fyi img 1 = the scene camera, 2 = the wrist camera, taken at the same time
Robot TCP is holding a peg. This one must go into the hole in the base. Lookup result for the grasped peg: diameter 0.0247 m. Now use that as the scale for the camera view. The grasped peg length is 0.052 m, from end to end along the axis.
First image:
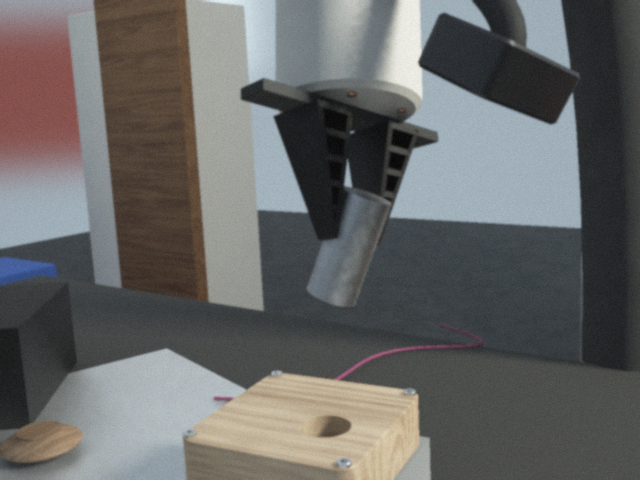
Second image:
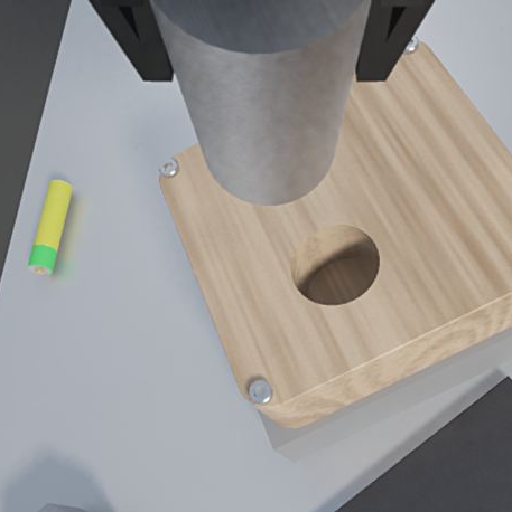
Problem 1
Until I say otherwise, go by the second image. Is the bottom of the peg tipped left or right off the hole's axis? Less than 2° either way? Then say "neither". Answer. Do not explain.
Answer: Left
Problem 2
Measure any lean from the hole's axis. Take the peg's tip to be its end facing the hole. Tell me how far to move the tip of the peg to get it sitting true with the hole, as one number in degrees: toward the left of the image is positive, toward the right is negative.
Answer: -8°
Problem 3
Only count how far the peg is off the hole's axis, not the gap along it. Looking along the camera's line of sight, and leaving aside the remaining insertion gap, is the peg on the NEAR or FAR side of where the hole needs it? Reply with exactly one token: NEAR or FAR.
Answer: NEAR
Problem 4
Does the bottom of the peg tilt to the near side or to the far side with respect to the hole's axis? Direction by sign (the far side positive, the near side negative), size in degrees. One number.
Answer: 20
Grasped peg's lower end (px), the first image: (330, 296)
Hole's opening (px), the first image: (326, 426)
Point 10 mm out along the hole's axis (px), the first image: (325, 407)
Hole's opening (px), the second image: (334, 264)
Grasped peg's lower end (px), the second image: (269, 140)
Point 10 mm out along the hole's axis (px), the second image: (328, 248)
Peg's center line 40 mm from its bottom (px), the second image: (262, 12)
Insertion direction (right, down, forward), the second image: [0.25, 0.38, 0.89]
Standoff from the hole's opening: 70.2 mm
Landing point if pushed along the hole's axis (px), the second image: (335, 290)
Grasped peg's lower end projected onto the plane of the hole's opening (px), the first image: (337, 431)
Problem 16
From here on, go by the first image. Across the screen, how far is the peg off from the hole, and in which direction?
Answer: 5.5 mm to the right
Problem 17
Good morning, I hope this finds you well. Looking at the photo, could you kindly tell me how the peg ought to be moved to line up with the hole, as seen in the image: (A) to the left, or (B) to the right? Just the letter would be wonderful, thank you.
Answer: A
